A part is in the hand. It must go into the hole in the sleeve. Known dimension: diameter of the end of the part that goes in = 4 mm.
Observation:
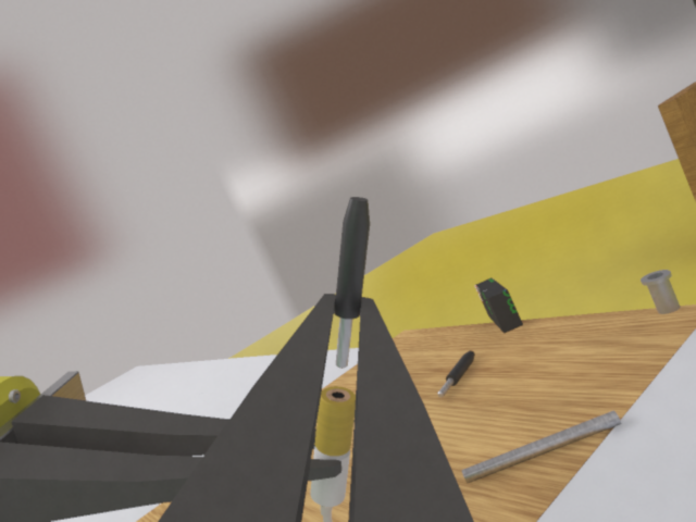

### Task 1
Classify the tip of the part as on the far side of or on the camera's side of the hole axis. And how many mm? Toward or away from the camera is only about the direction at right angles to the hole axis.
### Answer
camera's side, 1.8 mm

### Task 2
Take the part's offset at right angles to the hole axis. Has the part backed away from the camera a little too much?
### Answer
No

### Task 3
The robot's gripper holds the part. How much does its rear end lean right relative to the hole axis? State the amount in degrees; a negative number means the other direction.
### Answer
0

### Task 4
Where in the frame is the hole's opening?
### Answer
x=338, y=395

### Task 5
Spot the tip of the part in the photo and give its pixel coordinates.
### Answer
x=341, y=366

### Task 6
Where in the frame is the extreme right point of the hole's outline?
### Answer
x=344, y=396

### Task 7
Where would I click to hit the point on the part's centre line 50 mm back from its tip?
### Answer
x=357, y=212

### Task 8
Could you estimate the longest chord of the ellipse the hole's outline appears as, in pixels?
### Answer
13 px

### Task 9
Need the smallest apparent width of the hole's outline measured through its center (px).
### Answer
7 px

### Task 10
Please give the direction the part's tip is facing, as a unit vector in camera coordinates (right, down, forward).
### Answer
[-0.10, 0.95, 0.31]

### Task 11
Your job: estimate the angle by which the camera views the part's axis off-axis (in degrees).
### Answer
62°

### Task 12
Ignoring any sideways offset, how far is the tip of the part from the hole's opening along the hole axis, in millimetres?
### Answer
11.6 mm

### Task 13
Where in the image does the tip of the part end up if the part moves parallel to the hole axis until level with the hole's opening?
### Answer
x=338, y=398
